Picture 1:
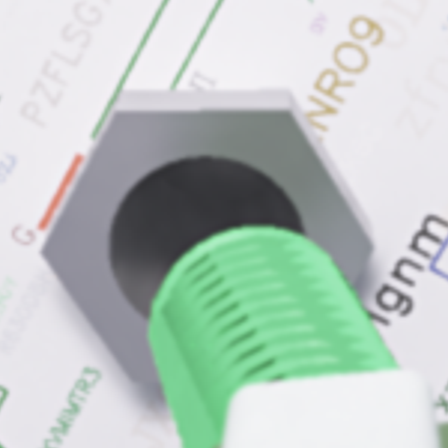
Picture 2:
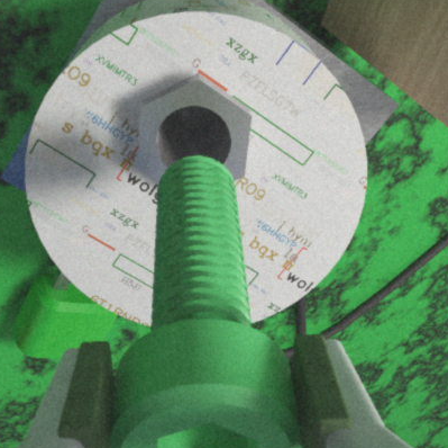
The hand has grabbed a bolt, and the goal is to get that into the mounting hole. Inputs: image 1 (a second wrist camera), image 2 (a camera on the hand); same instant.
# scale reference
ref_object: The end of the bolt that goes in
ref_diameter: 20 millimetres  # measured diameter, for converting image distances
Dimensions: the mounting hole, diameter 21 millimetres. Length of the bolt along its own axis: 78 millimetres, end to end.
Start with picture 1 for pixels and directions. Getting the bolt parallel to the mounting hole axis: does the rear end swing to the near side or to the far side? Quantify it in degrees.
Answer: 2.0° to the far side

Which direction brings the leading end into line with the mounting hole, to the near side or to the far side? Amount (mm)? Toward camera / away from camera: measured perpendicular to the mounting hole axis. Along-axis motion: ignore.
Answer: 1.3 mm to the far side

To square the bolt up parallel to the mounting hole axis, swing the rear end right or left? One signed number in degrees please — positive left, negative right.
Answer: 10.1

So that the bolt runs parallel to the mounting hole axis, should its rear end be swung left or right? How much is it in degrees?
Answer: 10.1° left

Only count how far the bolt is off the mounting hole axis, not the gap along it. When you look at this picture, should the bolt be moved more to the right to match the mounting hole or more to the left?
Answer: left

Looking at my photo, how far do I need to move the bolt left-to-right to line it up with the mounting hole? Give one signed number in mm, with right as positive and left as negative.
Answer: -4.8 mm

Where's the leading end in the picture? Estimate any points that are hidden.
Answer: (252, 321)

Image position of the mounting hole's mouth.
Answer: (208, 250)

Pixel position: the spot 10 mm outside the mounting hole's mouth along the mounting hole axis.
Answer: (205, 287)

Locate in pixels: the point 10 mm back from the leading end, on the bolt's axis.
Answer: (271, 363)

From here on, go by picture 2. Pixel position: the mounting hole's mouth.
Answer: (193, 143)

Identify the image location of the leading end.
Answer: (196, 188)

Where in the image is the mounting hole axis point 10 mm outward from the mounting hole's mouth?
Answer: (194, 155)

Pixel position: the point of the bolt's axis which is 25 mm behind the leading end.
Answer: (198, 249)

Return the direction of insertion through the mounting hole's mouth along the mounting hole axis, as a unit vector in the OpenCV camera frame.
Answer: [-0.02, -0.48, 0.88]

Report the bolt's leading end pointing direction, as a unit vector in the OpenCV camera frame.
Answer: [-0.02, -0.63, 0.78]

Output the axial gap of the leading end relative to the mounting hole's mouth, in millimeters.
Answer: 20.8

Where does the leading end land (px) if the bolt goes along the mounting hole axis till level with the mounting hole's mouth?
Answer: (195, 159)

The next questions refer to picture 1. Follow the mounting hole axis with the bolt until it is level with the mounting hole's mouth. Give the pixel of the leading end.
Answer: (253, 241)

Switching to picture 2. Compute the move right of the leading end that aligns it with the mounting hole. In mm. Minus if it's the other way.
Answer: -0.4

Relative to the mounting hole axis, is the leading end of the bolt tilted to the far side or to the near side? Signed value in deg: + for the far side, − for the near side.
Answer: -10.3

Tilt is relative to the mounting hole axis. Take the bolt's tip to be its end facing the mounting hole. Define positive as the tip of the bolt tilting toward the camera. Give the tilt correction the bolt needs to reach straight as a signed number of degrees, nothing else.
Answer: -10.3
